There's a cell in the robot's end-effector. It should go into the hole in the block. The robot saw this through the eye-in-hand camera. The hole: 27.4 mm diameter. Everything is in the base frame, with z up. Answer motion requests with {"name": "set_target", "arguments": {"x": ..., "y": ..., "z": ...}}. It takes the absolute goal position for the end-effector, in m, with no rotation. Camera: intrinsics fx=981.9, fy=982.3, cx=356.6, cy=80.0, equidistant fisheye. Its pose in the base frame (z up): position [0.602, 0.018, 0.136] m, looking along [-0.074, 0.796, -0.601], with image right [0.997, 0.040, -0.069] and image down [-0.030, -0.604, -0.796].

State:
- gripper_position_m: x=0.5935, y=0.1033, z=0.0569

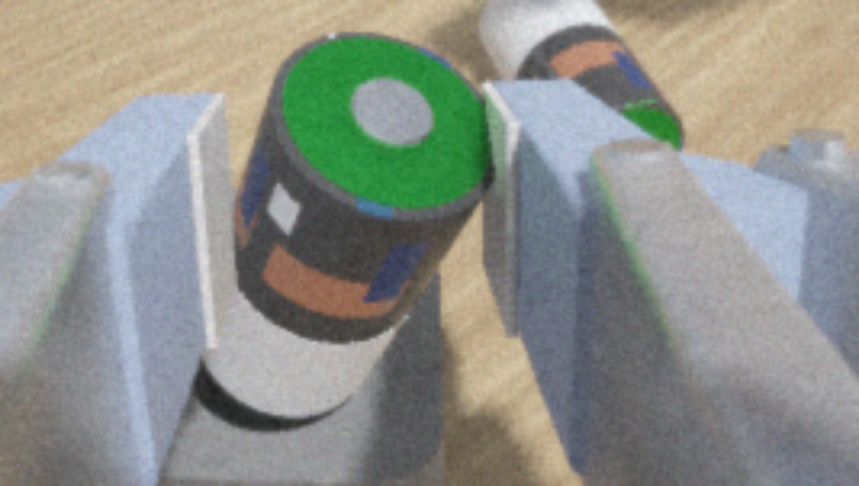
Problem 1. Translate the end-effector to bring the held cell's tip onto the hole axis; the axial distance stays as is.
{"name": "set_target", "arguments": {"x": 0.5916, "y": 0.1032, "z": 0.0569}}
